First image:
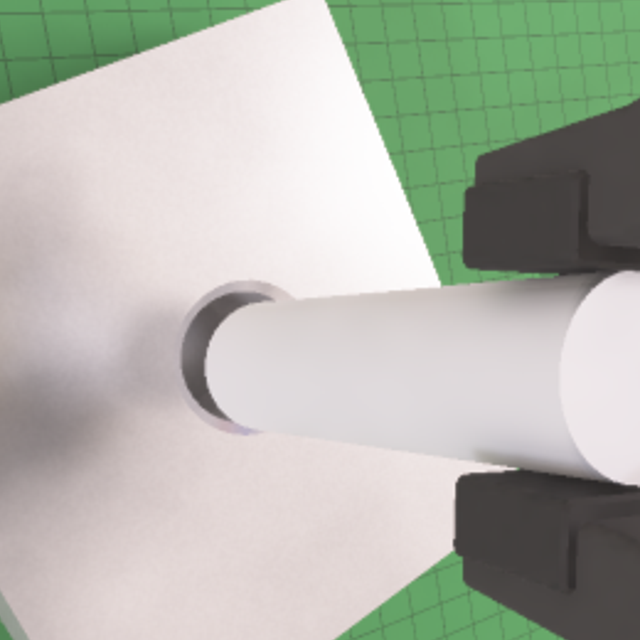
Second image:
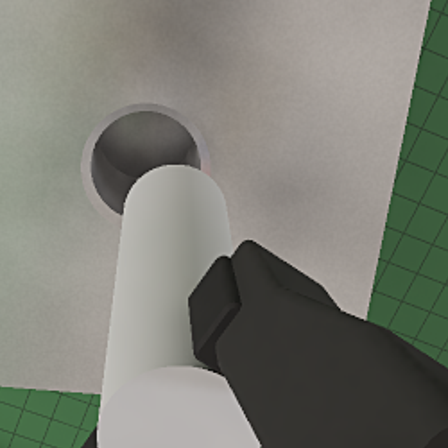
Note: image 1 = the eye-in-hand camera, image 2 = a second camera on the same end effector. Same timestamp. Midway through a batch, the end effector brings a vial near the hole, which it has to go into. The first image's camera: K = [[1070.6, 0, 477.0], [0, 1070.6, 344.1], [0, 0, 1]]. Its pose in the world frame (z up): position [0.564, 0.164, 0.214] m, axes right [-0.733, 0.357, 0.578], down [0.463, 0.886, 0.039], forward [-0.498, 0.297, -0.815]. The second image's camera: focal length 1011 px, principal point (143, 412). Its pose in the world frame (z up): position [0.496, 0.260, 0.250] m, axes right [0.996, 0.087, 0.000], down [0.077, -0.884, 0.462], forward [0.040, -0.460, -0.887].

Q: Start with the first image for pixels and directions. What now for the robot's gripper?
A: Swing the vial's back end 2° down in the image, pivoting on its leading end. Shift the vial 6.4 mm farther from the camera. Then push it straight in.
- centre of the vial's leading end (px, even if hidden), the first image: (264, 366)
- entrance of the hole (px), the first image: (249, 357)
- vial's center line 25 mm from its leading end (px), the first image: (340, 368)
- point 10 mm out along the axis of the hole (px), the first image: (273, 360)
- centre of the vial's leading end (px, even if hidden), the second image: (175, 213)
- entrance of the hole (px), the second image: (145, 169)
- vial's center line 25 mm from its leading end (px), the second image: (175, 261)
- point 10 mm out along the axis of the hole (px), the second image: (145, 182)
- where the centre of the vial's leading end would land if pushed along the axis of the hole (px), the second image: (172, 185)
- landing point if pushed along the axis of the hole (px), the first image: (213, 359)
